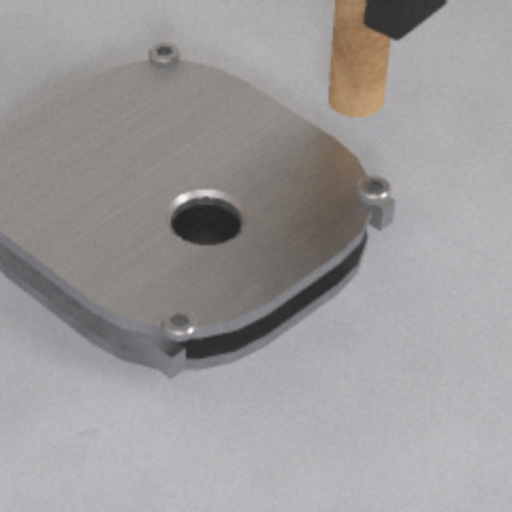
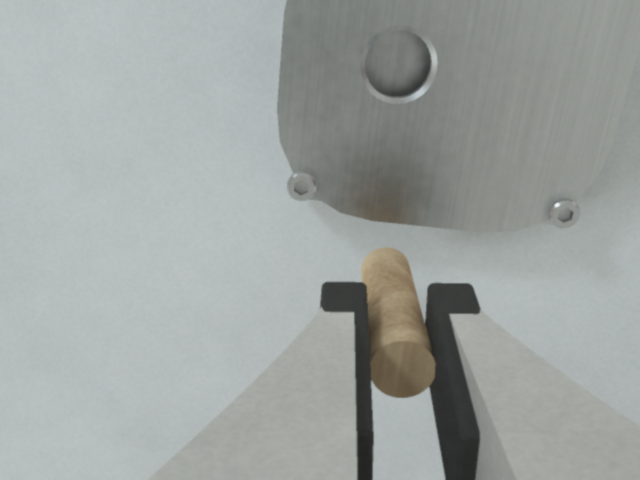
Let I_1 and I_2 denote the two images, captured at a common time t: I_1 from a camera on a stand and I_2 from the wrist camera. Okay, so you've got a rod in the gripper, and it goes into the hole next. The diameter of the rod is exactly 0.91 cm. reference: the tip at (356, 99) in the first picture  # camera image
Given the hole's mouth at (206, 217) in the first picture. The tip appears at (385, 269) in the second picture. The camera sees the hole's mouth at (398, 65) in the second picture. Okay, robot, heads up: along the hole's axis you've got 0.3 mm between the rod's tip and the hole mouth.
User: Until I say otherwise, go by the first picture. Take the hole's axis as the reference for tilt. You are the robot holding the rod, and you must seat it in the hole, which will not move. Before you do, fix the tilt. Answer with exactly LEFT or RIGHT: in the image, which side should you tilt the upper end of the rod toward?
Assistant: RIGHT

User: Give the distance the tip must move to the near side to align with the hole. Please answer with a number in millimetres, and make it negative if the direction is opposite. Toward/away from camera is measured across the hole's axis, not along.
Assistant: 30.3

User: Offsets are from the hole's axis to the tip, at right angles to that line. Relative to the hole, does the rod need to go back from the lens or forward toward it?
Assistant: Forward toward the lens, 30.3 mm.

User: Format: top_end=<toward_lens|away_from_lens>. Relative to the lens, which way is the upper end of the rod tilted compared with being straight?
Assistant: top_end=toward_lens
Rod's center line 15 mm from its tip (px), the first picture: (362, 24)
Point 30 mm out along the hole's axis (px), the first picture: (213, 60)
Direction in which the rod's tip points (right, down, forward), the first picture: [0.08, 0.60, 0.80]
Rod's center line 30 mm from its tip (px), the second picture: (399, 352)
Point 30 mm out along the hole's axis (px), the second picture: (417, 100)
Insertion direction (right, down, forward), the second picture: [0.04, -0.37, 0.93]
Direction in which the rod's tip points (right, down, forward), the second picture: [0.03, -0.34, 0.94]
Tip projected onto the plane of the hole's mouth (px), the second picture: (385, 269)
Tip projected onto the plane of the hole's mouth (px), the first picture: (356, 100)

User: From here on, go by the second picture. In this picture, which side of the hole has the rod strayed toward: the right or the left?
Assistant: It has strayed toward the left.

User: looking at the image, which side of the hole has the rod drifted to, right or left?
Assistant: left

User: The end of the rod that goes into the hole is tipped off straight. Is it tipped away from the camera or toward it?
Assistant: away

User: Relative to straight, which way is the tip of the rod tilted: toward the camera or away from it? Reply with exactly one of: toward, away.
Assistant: away
